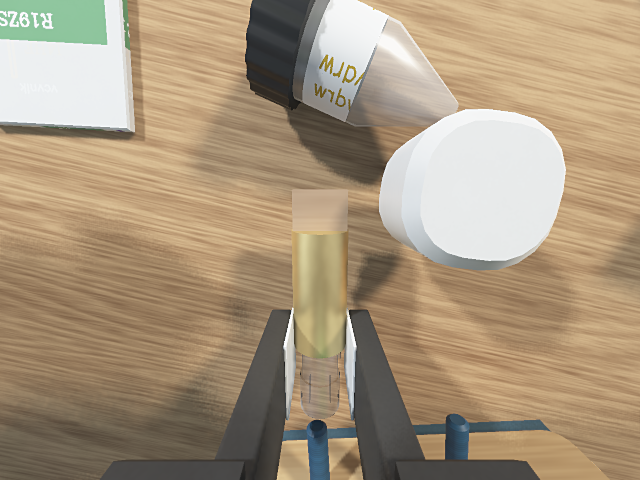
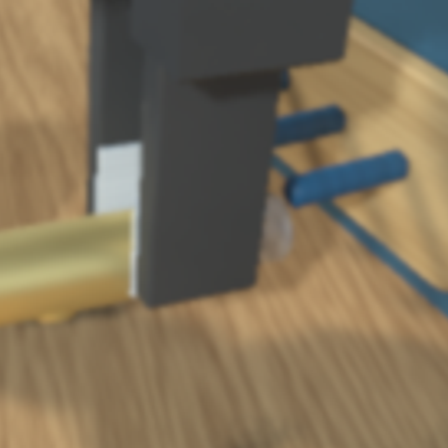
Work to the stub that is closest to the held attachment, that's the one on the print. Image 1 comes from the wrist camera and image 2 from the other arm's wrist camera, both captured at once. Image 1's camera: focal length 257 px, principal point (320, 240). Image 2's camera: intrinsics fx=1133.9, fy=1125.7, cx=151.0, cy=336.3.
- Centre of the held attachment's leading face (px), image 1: (320, 402)
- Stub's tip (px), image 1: (316, 425)
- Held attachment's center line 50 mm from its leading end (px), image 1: (320, 247)
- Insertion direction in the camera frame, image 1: [0.06, 0.99, 0.16]
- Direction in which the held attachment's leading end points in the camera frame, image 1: [0.00, 0.98, 0.21]
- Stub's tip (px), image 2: (287, 193)
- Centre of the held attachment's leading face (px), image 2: (276, 226)
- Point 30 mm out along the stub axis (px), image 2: (131, 234)
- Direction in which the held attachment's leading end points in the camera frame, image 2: [0.92, -0.20, 0.34]
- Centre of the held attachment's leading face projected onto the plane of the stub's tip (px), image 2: (281, 224)
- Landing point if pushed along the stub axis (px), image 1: (320, 405)
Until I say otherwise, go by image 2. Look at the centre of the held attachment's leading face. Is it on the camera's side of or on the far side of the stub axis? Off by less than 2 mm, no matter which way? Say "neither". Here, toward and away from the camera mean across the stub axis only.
Far side
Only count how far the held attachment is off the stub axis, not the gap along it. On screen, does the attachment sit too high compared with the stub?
No
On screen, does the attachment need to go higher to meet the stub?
Yes
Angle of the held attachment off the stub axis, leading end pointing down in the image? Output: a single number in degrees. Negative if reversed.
4
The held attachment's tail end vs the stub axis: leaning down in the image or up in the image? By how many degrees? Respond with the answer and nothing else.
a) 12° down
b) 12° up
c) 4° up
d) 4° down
c
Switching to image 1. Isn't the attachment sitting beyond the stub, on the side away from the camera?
Yes
